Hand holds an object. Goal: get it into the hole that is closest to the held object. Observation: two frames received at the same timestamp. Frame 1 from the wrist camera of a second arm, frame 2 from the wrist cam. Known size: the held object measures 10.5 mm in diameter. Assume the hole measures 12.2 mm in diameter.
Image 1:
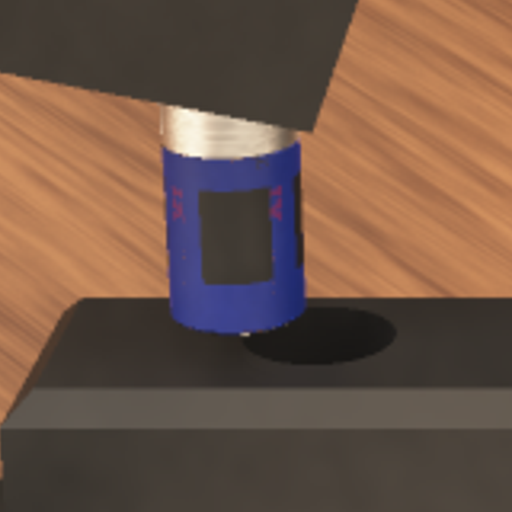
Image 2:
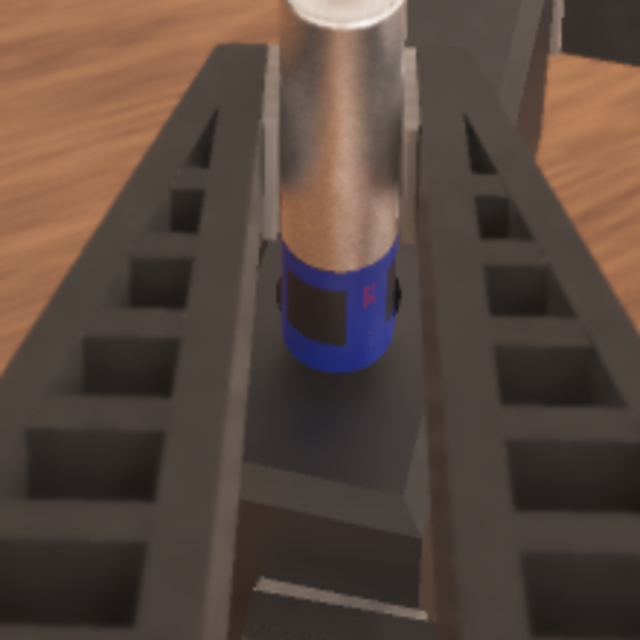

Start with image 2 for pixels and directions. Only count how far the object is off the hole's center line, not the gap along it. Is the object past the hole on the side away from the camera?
No
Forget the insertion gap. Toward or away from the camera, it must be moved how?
Away from the camera
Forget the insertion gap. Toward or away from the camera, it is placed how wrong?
Too much toward the camera
